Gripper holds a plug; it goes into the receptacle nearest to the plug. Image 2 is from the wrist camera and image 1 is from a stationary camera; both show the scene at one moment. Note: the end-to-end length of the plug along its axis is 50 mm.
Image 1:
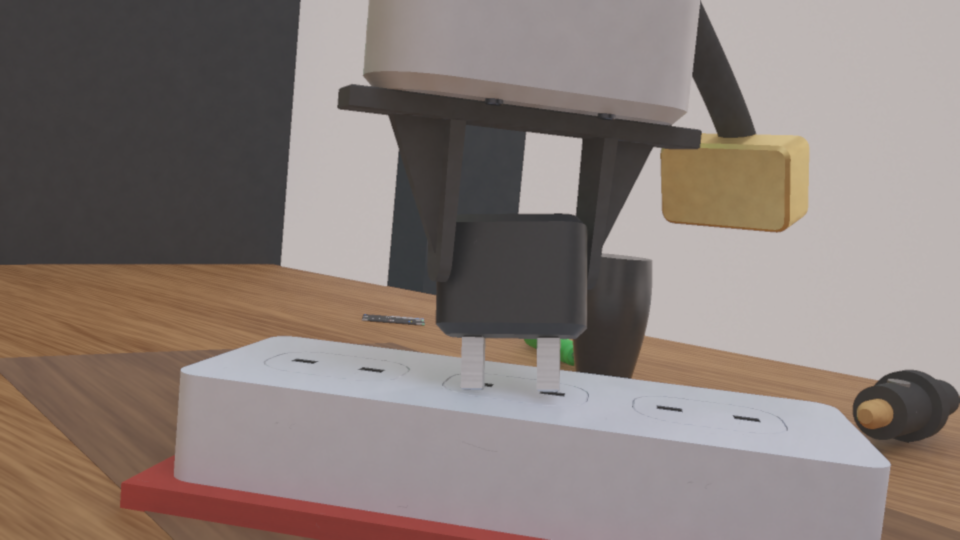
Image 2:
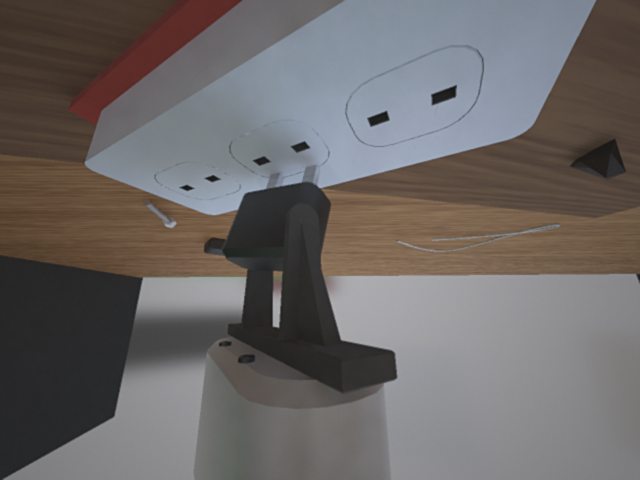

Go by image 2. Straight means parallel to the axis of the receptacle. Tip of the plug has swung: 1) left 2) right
2

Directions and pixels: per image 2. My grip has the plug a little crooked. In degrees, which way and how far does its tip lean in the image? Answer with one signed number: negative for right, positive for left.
-12°

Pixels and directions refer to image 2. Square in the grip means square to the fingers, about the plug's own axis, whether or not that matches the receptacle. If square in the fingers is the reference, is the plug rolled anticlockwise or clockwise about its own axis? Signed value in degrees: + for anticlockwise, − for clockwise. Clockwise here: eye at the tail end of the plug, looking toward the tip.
-31

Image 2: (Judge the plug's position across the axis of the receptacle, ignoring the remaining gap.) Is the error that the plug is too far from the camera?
Yes

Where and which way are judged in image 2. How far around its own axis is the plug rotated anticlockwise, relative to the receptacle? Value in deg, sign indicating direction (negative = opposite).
0

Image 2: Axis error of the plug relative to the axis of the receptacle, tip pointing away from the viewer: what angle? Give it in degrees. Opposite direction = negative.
7

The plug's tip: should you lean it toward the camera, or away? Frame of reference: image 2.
toward
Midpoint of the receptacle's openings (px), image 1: (516, 388)
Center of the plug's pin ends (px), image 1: (510, 390)
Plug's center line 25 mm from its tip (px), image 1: (511, 304)
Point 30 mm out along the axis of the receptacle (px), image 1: (525, 290)
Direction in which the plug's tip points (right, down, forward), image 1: [-0.02, 0.99, -0.15]
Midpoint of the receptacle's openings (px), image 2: (280, 154)
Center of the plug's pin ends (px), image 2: (294, 171)
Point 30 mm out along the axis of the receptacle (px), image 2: (277, 214)
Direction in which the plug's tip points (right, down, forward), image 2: [0.18, -0.89, 0.42]
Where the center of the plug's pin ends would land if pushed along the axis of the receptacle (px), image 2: (295, 168)
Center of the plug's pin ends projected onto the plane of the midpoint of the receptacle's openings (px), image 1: (509, 397)

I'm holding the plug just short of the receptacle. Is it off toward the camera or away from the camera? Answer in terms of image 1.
It's off toward the camera.

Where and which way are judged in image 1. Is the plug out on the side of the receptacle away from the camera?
No
